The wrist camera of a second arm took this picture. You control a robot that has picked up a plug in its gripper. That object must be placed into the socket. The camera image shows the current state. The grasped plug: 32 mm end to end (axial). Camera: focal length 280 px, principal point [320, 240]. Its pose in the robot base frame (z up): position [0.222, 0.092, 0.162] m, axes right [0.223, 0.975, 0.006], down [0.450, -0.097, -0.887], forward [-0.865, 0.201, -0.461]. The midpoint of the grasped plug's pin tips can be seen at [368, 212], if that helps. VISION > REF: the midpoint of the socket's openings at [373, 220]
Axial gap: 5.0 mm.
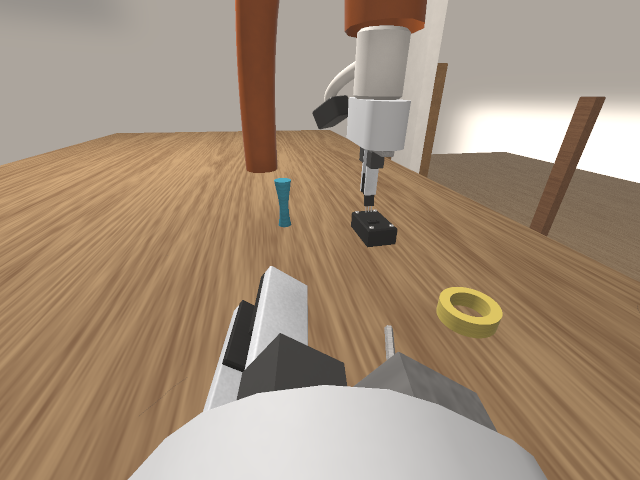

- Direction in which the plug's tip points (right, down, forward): [0.02, 0.94, 0.35]
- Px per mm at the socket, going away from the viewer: 0.3
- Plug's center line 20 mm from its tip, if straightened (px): [369, 196]
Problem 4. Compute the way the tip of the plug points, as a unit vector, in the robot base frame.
[0.13, 0.00, -0.99]
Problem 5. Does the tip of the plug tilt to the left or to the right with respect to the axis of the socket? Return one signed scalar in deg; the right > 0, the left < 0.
3
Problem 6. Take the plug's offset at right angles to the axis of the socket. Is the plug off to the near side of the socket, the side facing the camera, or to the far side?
far
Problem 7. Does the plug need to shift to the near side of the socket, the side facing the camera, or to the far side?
near
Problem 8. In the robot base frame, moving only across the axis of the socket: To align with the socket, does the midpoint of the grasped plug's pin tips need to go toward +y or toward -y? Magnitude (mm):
+y, 1 mm
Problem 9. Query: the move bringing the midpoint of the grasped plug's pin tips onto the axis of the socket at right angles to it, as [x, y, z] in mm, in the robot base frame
[15.6, 0.7, 0.0]
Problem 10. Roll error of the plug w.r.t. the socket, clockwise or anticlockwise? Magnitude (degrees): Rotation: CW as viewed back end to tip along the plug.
Unclear from this view: somewhere between 44° clockwise and 24° anticlockwise. I'd look again from closer, or from another side.
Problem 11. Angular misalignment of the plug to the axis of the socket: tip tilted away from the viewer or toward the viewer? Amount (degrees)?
Hard to tell from this view: somewhere between 29° toward and 6° away. A closer look or another angle would help.
